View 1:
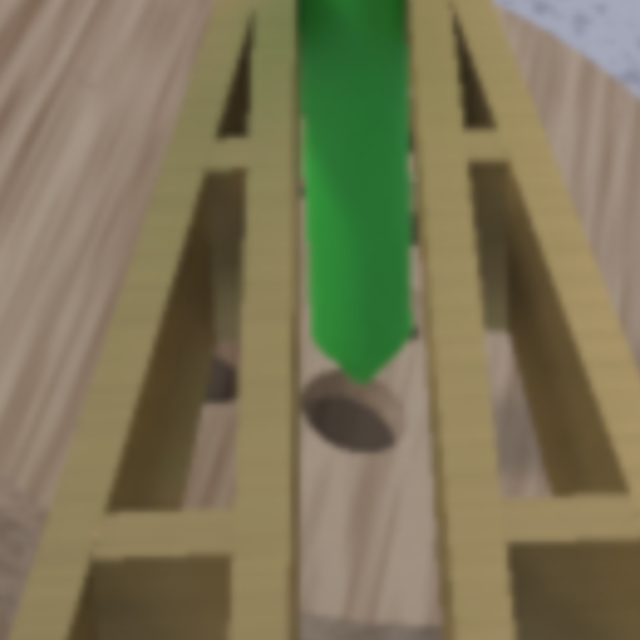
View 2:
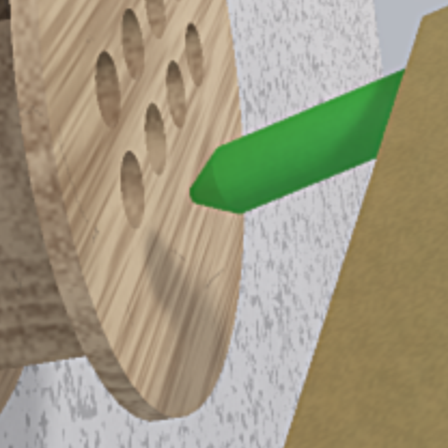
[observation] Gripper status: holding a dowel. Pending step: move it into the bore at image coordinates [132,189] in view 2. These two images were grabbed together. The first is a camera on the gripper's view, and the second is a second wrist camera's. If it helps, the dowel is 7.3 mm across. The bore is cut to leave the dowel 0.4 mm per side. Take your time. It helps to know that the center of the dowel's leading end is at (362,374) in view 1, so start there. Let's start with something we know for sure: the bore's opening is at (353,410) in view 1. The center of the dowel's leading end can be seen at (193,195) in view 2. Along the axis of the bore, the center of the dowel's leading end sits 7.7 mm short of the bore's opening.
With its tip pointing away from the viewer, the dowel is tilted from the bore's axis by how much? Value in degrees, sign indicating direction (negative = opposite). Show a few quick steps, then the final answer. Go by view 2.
If it were straight, the dowel would be seen about 75° from end-on
It's seen about 66° from end-on
Its rear end leans 75 - 66 = 9° toward the viewer, so its tip points away from the viewer
Answer: 9
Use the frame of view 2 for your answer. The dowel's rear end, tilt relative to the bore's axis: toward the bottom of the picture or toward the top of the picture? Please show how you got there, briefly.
Tip at (193,195)
20 mm back along its center line: (364,124)
If it were straight, that would be at (381,164)
The difference has a component of 42.0 px toward the top of the picture
At about 10.01 px/mm, that's 42.0 / 10.01 = 4.2 mm
Its rear end leans asin(4.2 / 20) = 12° that way, so its tip points toward the bottom of the picture
Answer: up
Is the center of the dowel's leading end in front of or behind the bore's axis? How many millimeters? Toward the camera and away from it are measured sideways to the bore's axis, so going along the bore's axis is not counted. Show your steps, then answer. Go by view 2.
View 2: tip at (193,195), bore at (132,189)
View 1: tip at (362,374), bore at (353,410)
Let g be the gap along the axis, d the offset away from view 2's camera, and s the offset downward in view 2
s ≈ 1.6 mm
In view 2 it looks 6.1 mm out along the axis: 0.96 g + 0.29 d = 6.1
In view 1 it looks 2.5 mm out along the axis: 0.74 g + 0.62 d - 0.27 s = 2.5
Solving: g = 7.7 mm, d = -4.5 mm
Answer: 4.5 mm in front
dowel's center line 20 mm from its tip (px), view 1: (356,148)
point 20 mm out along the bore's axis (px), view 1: (421,201)
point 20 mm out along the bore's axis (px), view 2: (315,159)
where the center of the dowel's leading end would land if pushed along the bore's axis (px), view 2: (121,207)
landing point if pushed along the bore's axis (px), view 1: (336,453)
